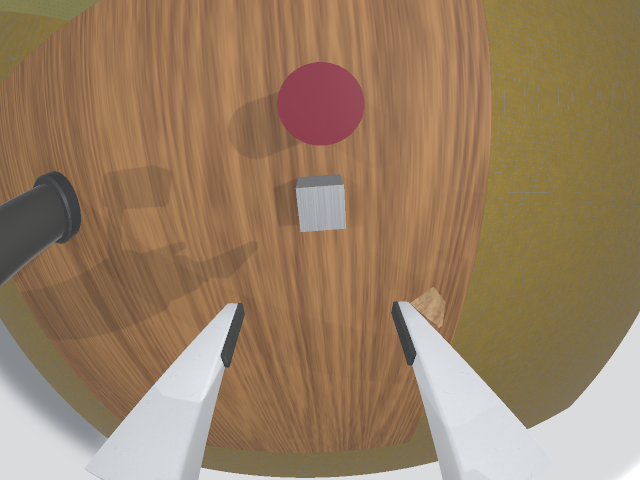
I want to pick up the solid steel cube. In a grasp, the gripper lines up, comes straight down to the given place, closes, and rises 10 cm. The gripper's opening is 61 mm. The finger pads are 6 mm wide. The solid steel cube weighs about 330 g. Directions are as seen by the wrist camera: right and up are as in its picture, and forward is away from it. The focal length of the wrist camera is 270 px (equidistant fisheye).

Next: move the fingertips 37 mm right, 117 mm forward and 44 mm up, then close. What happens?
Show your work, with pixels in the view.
Open fingertips: [326, 220] and [398, 220]
Their height above the table: 17 mm
Way in: a finger hits the solid steel cube at [327, 229].
Answer: A finger hits the solid steel cube on the way in.
